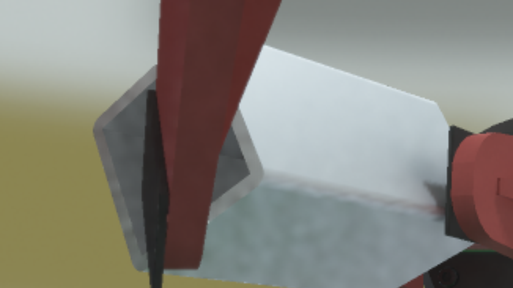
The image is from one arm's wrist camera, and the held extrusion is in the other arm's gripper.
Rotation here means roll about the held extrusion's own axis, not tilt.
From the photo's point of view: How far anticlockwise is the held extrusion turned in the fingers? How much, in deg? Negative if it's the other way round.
29
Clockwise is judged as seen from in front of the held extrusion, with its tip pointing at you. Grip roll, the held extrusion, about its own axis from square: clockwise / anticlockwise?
Anticlockwise
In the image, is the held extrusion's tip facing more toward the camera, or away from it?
Toward
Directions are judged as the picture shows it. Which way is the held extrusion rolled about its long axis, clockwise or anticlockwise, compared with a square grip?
Anticlockwise
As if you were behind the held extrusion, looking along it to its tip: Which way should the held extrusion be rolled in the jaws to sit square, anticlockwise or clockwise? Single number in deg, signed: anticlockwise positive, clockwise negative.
29
